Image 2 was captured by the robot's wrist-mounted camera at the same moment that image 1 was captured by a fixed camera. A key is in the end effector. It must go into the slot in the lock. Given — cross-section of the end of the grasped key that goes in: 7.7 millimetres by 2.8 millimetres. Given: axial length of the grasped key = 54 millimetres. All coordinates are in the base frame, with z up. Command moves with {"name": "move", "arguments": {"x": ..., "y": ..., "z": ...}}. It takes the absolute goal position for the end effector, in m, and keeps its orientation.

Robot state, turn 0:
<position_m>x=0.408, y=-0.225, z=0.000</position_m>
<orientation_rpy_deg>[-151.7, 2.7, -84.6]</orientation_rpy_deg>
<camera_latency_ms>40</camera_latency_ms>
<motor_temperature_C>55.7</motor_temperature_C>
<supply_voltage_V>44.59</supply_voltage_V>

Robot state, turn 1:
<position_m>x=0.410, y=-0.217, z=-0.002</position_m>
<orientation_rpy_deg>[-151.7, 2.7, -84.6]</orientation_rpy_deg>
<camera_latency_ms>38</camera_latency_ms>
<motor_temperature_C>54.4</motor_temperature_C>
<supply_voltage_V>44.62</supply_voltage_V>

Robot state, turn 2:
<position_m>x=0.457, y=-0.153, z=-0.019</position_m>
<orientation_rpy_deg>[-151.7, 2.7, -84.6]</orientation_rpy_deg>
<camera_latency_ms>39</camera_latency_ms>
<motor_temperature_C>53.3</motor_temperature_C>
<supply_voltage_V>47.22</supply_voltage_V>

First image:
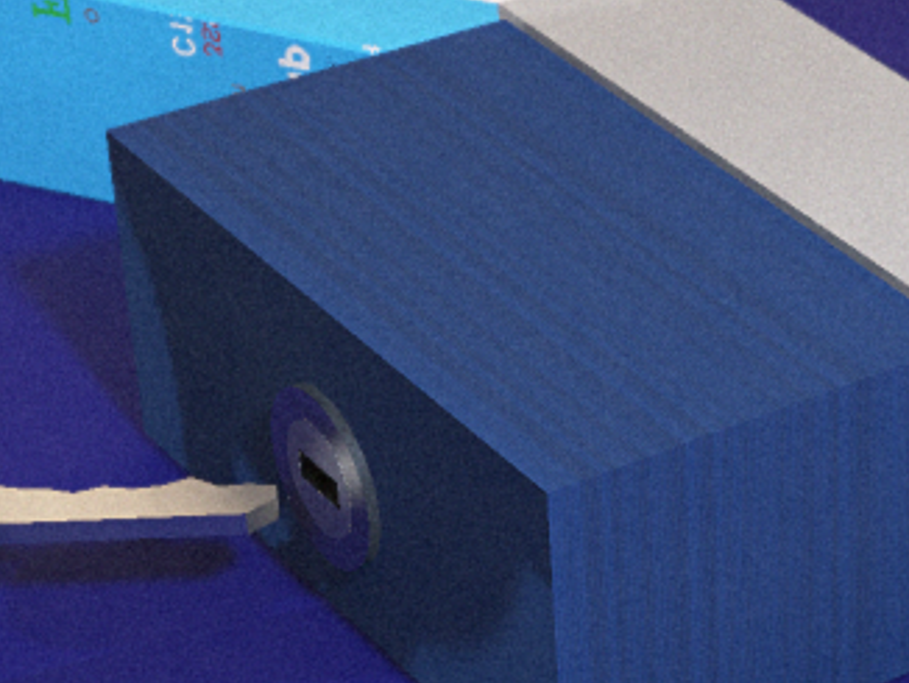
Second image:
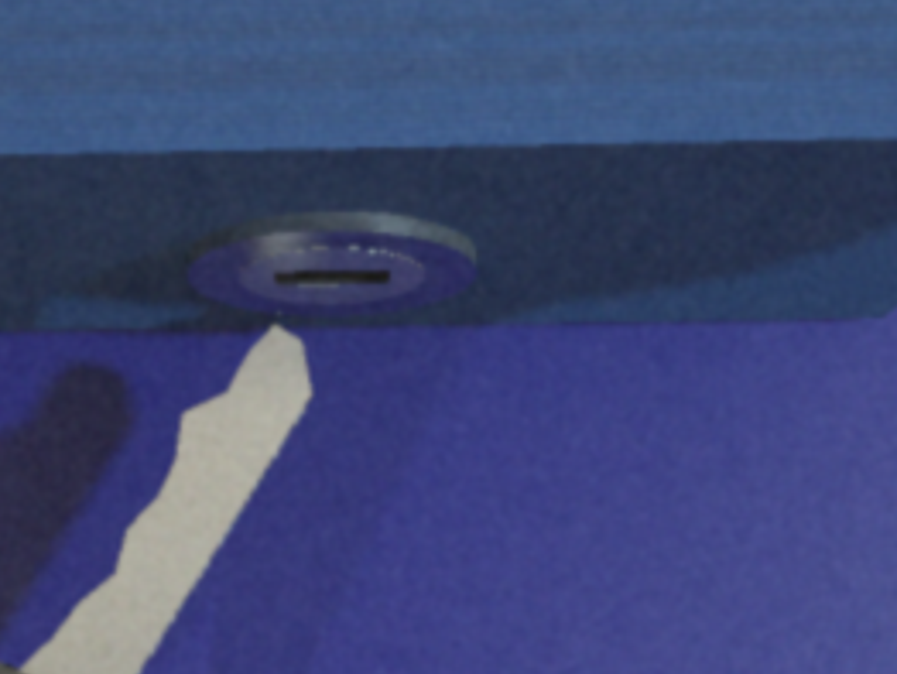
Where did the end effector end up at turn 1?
x=0.410, y=-0.217, z=-0.002
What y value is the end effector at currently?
-0.153 m
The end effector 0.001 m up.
{"name": "move", "arguments": {"x": 0.457, "y": -0.153, "z": -0.018}}
